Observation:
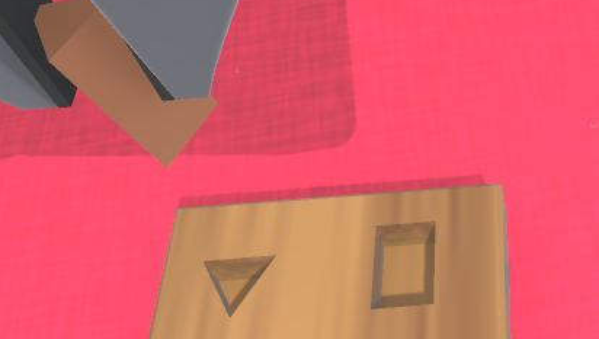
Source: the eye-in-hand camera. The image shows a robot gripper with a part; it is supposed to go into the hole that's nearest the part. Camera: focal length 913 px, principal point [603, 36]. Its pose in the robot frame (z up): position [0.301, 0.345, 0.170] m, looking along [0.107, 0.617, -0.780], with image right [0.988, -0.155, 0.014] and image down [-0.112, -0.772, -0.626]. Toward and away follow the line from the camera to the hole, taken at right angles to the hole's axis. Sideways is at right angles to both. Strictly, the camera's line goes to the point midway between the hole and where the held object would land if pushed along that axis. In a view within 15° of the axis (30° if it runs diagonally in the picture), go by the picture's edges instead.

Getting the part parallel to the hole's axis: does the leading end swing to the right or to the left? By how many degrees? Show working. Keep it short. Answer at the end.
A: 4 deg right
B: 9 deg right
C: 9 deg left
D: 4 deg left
Leading end at [176, 129]
20 mm back along its center line: [96, 50]
If it were straight, that would be at [125, 48]
The difference has a component of 24.5 px to the left
At about 8.12 px/mm, that's 24.5 / 8.12 = 3.0 mm
Its rear end leans asin(3.0 / 20) = 9° that way, so its leading end points to the right
Answer: C
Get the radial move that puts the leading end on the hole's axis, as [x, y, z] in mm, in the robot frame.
[-0.6, -8.4, 0.0]
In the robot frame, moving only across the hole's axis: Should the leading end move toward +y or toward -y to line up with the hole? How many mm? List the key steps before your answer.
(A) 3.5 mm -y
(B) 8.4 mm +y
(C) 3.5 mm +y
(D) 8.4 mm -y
Move to the right ≈ -5.0 mm, along [0.84, 0.54, 0.00]
Move further from the camera ≈ -6.8 mm, along [-0.54, 0.84, 0.00]
y: -5.0 × 0.54 + -6.8 × 0.84 = -8.4 mm
Answer: D
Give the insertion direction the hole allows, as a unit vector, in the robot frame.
[0.00, 0.00, -1.00]
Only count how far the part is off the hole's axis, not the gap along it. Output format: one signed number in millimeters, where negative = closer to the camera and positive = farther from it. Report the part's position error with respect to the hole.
6.8
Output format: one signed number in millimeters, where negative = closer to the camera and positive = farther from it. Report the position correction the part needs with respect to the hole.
-6.8
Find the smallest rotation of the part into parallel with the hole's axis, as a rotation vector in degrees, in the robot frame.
[2, 11, 0]
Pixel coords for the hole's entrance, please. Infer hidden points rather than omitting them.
[236, 277]
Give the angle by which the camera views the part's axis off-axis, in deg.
48
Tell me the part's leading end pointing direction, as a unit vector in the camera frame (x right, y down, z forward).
[0.19, 0.61, 0.77]
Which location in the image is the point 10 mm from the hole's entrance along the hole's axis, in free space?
[218, 252]
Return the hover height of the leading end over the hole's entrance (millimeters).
35.1
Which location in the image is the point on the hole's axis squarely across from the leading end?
[165, 177]
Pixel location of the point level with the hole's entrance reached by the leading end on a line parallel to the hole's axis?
[244, 233]
